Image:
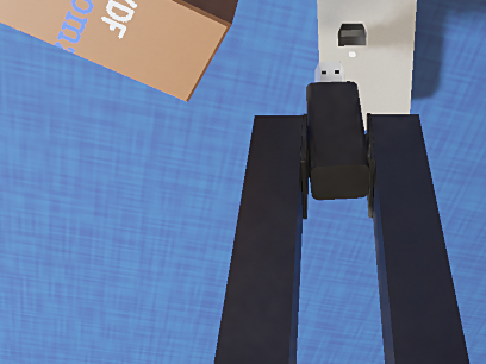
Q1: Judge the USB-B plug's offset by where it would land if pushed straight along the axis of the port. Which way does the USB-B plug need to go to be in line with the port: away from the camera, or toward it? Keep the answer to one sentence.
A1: It needs to go toward the camera.
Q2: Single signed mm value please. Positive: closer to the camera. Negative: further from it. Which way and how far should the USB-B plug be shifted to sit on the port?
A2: 3.3
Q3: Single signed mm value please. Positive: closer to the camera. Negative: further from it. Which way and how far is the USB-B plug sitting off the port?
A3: -3.3
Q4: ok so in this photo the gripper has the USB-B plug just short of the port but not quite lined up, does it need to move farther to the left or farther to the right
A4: farther to the right
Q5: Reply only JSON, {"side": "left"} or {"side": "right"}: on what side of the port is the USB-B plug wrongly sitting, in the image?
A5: {"side": "left"}
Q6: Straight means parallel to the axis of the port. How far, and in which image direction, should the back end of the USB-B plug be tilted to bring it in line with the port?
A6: 3° to the left
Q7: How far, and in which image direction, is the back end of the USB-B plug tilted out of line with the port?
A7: 3° to the right
